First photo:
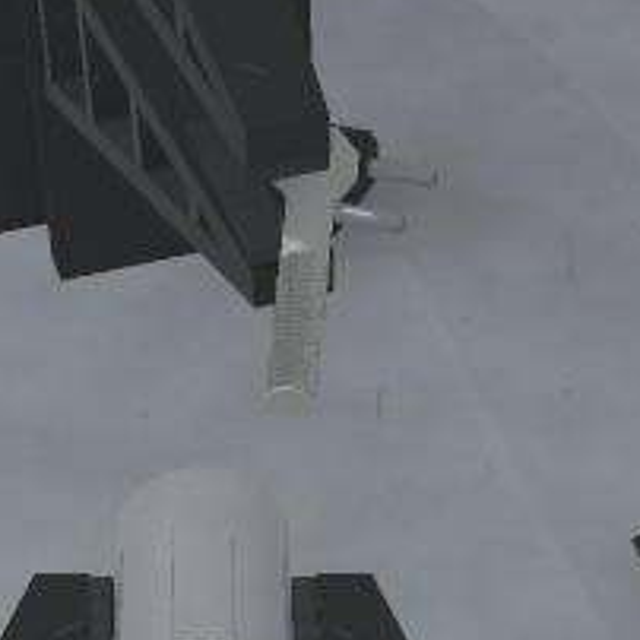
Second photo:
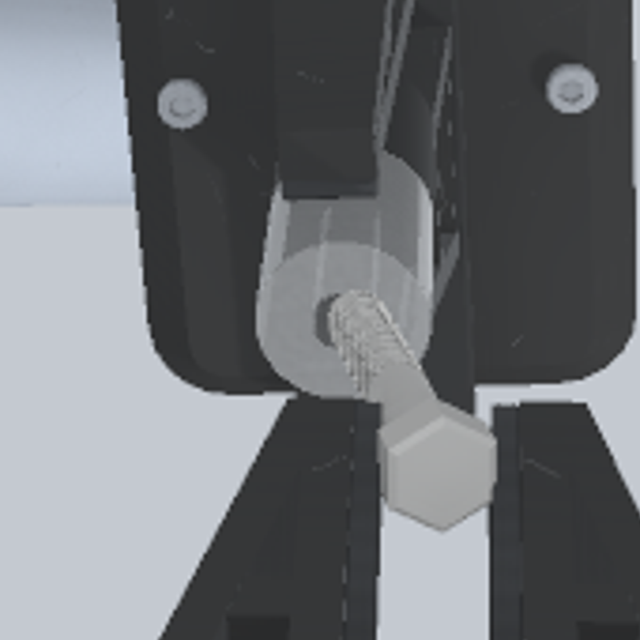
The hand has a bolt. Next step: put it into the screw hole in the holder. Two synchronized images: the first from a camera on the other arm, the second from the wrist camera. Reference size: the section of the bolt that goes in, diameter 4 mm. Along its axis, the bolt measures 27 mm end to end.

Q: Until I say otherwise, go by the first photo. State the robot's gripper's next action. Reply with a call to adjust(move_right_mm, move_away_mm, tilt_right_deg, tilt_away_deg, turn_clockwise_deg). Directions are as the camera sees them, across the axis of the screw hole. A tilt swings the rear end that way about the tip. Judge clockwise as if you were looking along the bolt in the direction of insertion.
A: adjust(-6.6, 1.5, -6, 13, 0)
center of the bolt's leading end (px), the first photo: [290, 404]
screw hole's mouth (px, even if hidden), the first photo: [203, 532]
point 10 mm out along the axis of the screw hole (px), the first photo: [203, 442]
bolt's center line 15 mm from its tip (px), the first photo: [305, 255]
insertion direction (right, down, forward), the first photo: [-0.02, 0.66, -0.76]
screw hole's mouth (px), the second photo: [343, 322]
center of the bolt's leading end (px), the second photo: [355, 317]
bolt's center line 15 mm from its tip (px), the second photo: [402, 401]
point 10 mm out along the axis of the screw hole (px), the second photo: [337, 389]
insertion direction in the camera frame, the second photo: [0.02, -0.43, 0.90]
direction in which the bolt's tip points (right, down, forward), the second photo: [-0.20, -0.32, 0.93]
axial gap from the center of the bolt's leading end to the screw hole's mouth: 12.5 mm
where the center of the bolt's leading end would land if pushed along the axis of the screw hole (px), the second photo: [362, 236]
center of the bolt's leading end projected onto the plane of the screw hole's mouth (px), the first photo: [294, 514]
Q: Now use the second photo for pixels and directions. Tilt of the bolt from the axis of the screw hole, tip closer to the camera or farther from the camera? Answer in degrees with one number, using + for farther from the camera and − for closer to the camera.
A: 8
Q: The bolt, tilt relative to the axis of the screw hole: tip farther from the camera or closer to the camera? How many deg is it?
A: 8 deg farther
